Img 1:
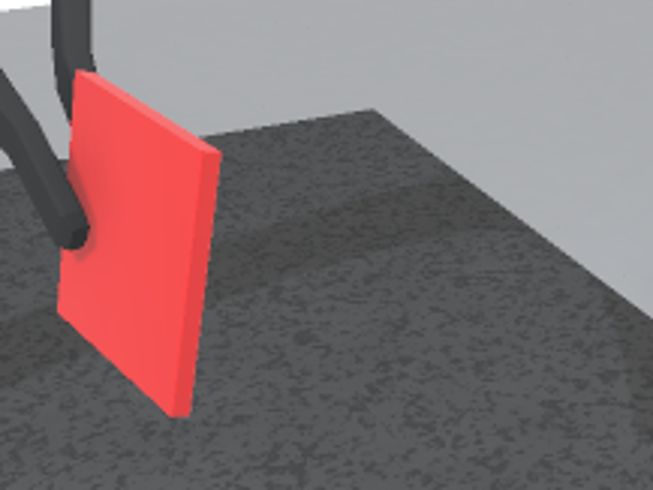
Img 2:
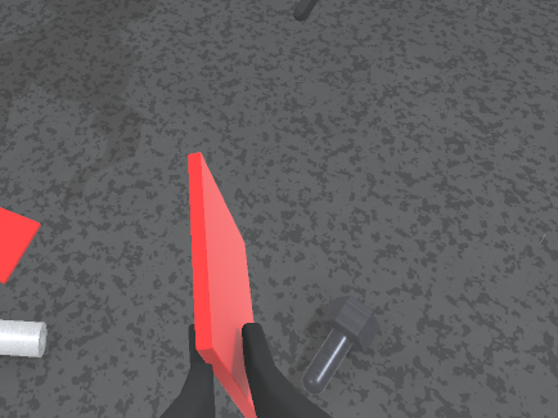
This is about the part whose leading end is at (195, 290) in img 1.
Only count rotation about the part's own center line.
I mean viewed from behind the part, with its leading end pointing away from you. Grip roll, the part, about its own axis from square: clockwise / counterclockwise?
Counterclockwise
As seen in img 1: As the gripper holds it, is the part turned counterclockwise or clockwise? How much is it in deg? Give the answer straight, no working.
17° clockwise
